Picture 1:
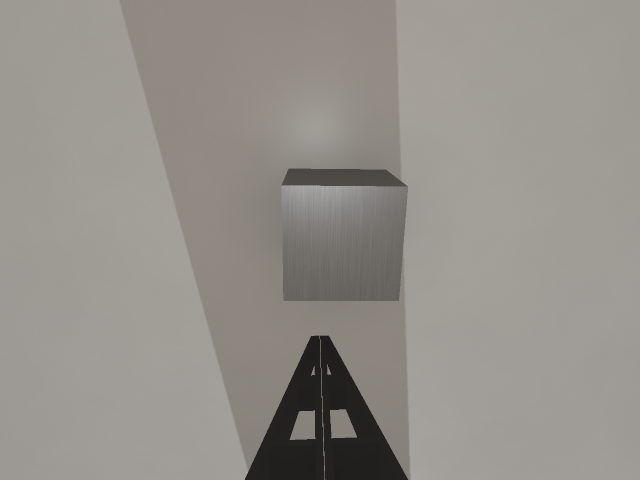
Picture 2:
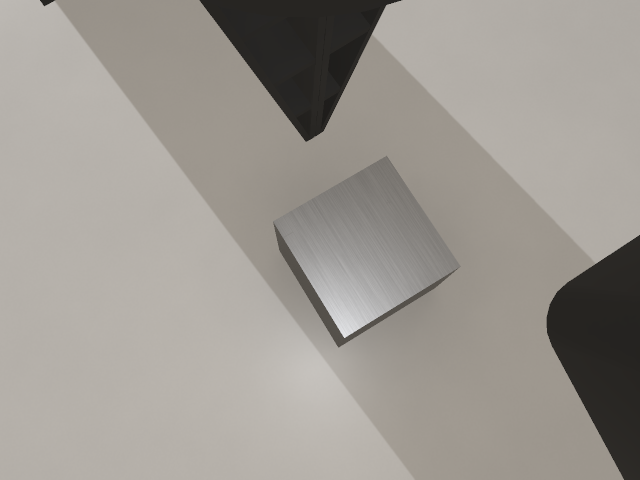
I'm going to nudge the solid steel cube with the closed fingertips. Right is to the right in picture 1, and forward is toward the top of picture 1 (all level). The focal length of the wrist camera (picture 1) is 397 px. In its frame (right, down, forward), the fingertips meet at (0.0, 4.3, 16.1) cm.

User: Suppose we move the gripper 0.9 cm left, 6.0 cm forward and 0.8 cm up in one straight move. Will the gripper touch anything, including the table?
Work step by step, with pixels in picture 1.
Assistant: Path of the gripper's tip: (320, 346) to (295, 208)
Height above the table: 3.0 cm to 3.8 cm
After 2.2 cm, a finger hits the solid steel cube at (325, 299).
Answer: Yes
